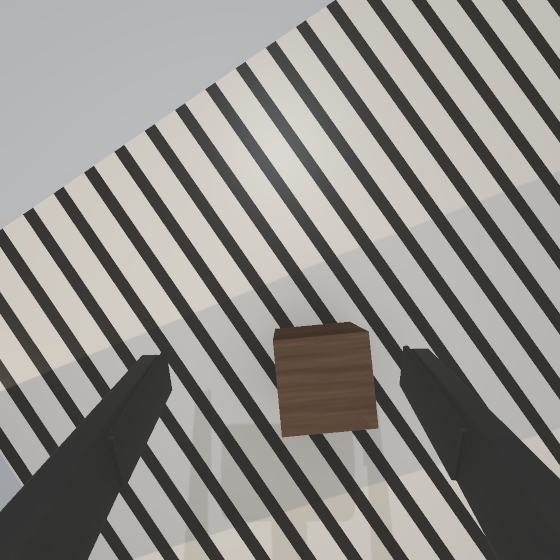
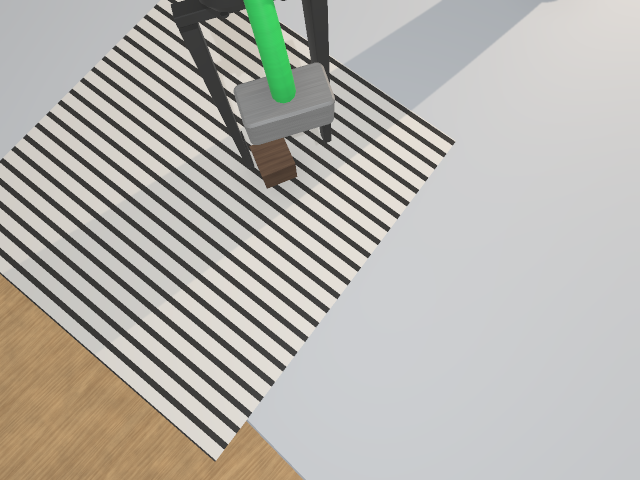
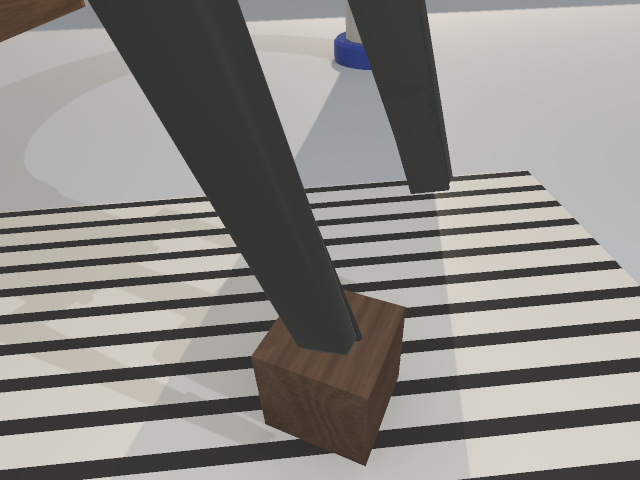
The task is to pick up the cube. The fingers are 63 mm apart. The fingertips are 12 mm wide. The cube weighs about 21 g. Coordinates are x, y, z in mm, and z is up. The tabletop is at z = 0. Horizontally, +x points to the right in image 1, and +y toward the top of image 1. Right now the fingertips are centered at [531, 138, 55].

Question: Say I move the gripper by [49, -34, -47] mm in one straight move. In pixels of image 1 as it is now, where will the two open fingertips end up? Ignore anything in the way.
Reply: [327, 425] and [481, 422]

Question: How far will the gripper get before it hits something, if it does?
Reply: About 46 mm

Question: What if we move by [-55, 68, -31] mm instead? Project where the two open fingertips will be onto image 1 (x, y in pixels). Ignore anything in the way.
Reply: [51, 164] and [220, 159]
